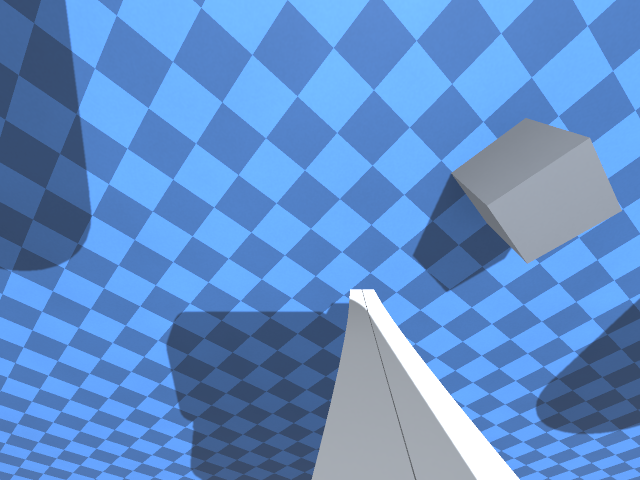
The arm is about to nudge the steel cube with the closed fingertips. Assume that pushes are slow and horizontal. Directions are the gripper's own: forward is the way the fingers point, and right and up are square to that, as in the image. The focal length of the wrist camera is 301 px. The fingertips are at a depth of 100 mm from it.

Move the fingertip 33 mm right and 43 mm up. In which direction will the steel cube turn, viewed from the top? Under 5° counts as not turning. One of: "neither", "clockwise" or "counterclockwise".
clockwise
